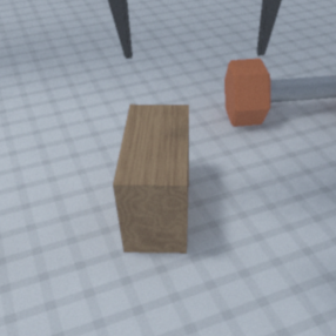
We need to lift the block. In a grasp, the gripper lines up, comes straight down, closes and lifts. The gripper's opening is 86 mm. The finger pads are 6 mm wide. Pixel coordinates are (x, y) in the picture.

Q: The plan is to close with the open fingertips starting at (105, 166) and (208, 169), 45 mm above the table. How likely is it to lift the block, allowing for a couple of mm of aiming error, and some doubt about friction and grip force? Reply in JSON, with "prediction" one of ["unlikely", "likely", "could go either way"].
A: {"prediction": "likely"}
